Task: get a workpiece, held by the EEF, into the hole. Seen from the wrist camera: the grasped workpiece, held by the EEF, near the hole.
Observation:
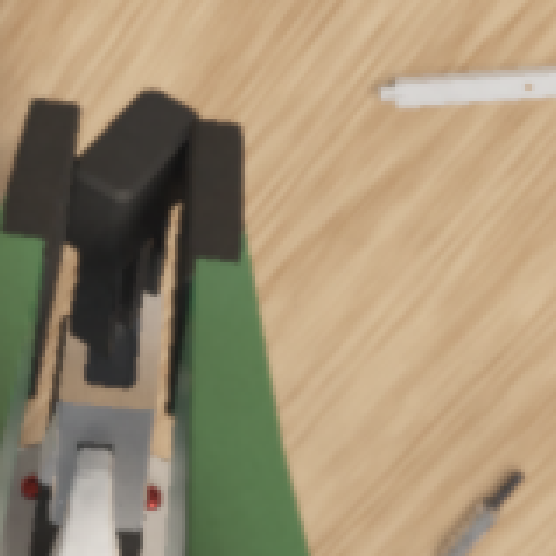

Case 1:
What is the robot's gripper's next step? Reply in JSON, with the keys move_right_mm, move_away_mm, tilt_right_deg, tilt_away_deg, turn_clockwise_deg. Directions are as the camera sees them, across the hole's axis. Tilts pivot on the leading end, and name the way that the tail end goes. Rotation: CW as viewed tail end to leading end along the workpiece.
{"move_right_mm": 0.1, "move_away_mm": 8.7, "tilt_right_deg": -1, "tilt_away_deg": 7, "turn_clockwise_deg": -30}
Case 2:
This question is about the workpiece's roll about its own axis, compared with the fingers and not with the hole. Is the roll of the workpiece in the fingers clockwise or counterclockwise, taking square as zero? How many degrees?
28.6° clockwise
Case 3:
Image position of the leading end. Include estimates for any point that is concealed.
(115, 312)
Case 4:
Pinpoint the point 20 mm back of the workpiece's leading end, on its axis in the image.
(126, 229)
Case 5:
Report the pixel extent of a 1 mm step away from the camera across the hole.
4.8
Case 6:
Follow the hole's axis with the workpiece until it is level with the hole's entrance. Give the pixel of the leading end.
(108, 385)
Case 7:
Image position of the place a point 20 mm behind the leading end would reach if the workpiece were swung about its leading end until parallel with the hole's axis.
(125, 216)
